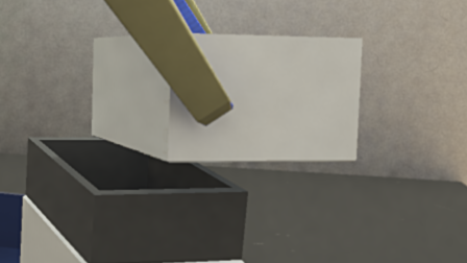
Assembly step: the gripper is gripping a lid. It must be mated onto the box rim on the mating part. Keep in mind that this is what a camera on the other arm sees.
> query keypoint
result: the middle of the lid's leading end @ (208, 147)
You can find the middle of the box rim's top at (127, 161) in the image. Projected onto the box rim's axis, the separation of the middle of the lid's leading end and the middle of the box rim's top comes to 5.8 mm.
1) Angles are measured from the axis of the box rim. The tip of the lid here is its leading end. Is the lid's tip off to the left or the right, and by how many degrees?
The right, 3°
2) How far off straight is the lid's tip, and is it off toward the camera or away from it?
6°, toward the camera
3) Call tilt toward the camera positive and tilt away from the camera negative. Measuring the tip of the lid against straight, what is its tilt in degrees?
+6°
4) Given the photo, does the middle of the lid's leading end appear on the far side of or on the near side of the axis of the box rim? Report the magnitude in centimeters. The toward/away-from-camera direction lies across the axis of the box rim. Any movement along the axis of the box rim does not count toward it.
near side, 0.54 cm
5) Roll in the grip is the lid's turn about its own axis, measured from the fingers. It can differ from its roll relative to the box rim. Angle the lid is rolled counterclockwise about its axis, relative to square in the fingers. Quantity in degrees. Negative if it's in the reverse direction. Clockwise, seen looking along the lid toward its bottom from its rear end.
+24
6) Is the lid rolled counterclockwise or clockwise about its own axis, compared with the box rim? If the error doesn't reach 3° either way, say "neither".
clockwise
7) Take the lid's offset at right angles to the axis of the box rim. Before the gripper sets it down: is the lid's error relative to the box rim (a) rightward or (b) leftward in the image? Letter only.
a
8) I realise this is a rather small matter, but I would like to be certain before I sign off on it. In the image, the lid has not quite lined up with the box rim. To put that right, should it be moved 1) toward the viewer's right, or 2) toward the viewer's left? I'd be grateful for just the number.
2
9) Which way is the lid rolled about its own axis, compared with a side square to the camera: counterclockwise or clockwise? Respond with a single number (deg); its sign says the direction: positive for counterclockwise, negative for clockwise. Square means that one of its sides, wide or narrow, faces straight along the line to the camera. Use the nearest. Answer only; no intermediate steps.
+20
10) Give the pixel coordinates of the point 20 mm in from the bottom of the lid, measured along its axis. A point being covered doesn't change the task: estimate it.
(211, 54)
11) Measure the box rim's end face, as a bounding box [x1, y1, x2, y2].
[28, 136, 248, 195]
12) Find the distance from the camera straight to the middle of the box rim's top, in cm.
22.1 cm
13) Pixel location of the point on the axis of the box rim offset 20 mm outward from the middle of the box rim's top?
(133, 73)
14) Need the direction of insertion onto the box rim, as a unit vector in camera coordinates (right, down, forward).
[-0.06, 0.97, 0.23]
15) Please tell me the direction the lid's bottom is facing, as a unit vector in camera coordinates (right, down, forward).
[-0.02, 0.99, 0.11]
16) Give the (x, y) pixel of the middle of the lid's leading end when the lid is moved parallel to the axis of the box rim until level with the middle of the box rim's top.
(206, 173)
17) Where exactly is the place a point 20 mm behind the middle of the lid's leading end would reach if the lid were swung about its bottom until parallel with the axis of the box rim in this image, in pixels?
(216, 55)
